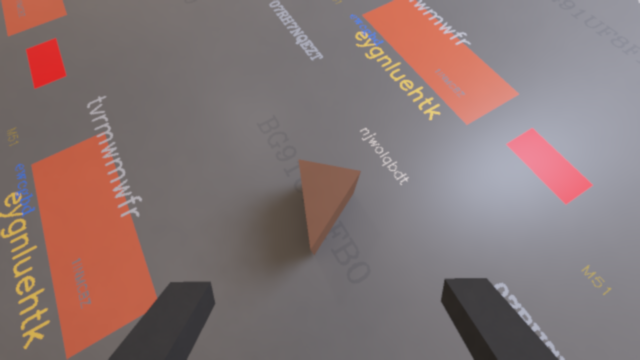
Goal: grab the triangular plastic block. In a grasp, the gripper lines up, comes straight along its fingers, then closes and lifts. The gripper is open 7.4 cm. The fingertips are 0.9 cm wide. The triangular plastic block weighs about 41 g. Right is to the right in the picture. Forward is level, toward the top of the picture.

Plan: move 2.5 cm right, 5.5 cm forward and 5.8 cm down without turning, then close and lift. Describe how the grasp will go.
A finger hits the triangular plastic block on the way in.

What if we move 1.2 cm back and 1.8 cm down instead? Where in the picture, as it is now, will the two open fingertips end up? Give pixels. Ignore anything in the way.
(230, 322) and (425, 320)

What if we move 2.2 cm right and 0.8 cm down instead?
(285, 286) and (494, 284)

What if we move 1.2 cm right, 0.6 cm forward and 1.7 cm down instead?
(263, 272) and (449, 269)
